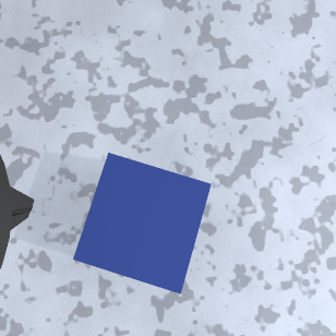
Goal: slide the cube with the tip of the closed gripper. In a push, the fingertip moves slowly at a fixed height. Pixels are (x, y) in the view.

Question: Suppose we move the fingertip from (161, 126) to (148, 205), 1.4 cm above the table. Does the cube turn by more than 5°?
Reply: No.
